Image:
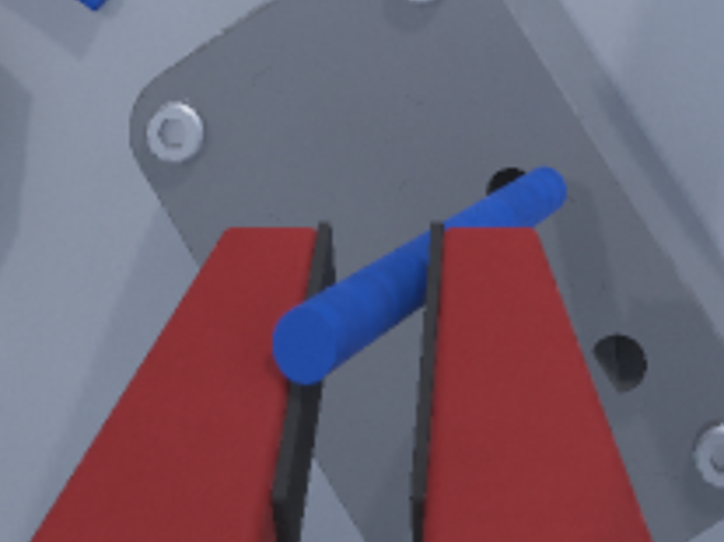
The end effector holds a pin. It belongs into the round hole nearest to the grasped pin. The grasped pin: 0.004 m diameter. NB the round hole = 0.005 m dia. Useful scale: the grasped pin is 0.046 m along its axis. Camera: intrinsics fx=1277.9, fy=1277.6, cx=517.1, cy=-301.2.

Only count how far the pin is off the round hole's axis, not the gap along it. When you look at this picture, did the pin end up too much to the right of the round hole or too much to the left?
right
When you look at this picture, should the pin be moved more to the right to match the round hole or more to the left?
left
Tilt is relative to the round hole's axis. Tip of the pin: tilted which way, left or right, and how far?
16° to the right
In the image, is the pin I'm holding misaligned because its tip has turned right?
Yes
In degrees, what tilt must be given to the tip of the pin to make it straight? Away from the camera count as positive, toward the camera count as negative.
-4°
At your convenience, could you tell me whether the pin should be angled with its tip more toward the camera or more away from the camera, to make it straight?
Toward
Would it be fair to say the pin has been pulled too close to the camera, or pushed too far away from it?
pulled
